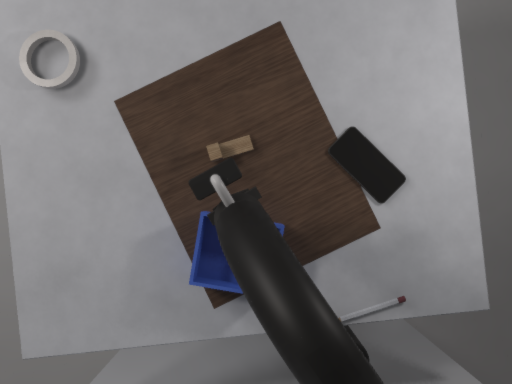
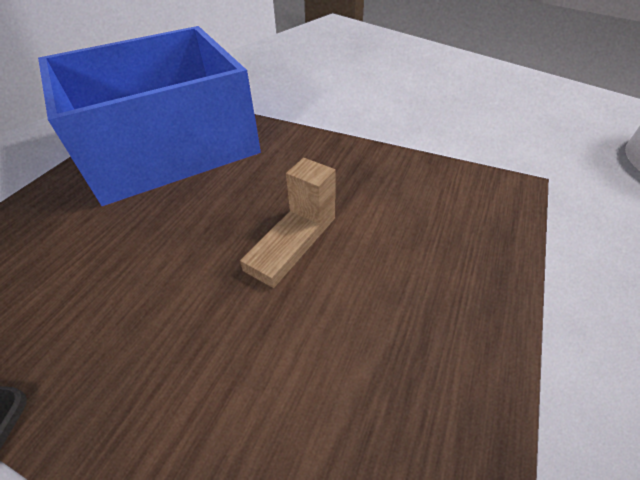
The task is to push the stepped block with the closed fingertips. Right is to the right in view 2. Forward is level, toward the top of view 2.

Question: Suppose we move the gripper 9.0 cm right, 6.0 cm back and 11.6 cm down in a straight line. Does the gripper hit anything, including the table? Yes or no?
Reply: Yes
